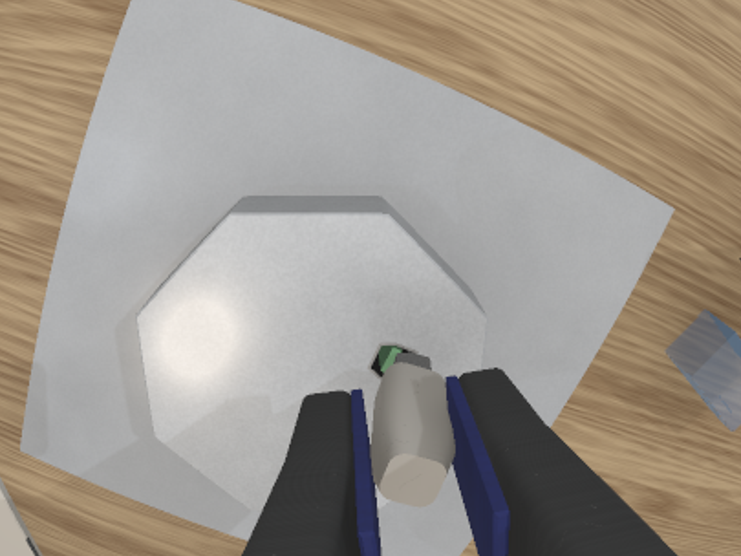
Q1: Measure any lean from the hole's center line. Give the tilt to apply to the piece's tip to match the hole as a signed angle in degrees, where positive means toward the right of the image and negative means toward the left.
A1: -4°
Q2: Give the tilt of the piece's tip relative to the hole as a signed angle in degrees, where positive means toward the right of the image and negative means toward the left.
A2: +4°
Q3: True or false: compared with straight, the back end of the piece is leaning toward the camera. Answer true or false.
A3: true
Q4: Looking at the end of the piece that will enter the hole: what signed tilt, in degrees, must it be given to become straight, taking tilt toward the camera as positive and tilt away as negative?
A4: 4°
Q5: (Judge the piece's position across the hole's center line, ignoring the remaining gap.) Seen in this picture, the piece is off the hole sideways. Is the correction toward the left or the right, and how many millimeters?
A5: Toward the left, 3.5 mm
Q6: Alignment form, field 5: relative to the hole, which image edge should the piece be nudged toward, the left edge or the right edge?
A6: Left edge
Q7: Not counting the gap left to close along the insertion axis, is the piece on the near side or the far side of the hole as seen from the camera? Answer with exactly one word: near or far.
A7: far
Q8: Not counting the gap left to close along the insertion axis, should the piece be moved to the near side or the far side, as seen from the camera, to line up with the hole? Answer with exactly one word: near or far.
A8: near
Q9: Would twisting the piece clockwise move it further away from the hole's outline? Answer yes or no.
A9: No
